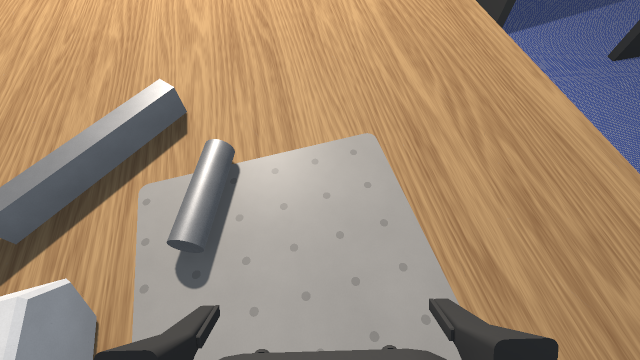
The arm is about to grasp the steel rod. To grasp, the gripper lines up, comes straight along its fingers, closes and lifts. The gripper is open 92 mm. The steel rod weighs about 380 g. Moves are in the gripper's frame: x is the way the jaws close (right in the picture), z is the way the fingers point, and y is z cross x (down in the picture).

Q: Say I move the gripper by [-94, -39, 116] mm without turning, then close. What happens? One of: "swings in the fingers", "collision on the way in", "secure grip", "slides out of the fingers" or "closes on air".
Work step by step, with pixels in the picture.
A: Open fingertips: [146, 187] and [261, 184]
Their height above the table: 17 mm
Way in: clear.
The fingers overlap it by 14 mm from their tips.
Width at the pads: 25 mm
Once gripped, the pads press on it about 15° from head-on.
Weight: about 380 g
Center of mass: [204, 192]
The pads can hold that.
Answer: secure grip

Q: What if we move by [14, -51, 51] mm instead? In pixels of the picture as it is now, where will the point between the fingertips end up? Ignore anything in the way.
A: [343, 177]

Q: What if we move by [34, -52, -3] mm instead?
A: [404, 189]

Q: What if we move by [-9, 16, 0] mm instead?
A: [306, 341]

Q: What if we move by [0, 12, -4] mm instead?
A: [325, 336]
